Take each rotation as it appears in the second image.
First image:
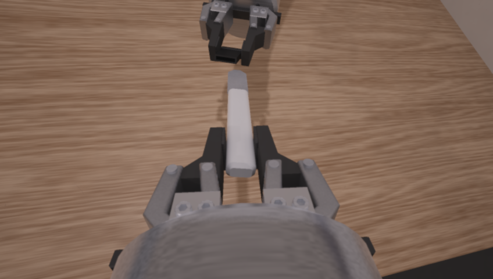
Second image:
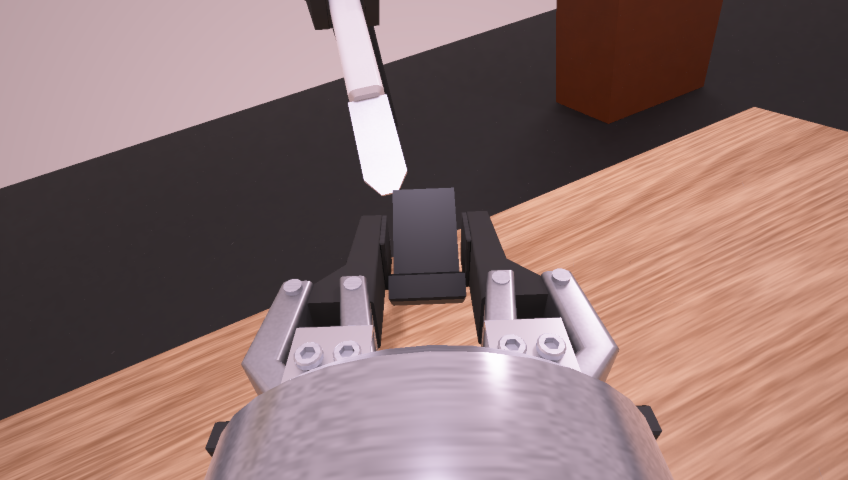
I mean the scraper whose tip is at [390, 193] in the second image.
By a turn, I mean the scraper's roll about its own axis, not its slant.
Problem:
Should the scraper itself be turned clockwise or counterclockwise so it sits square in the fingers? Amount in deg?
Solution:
clockwise, 8°
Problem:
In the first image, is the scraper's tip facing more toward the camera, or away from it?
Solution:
away
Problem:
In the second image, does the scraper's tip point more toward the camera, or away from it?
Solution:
toward
